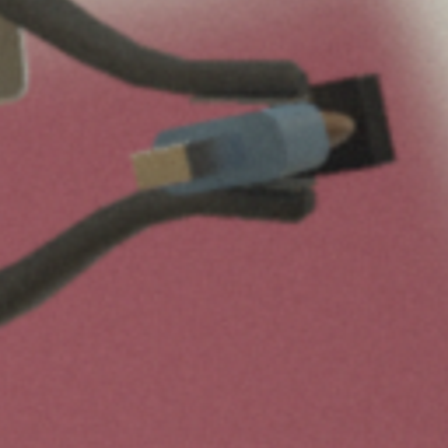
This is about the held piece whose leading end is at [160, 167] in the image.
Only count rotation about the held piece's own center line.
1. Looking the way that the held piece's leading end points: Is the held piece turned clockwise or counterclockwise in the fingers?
Clockwise
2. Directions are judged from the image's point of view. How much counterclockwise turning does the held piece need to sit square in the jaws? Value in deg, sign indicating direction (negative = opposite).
-11
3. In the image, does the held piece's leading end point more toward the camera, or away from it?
Toward
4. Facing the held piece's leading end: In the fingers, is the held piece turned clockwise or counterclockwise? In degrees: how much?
Counterclockwise, 11°
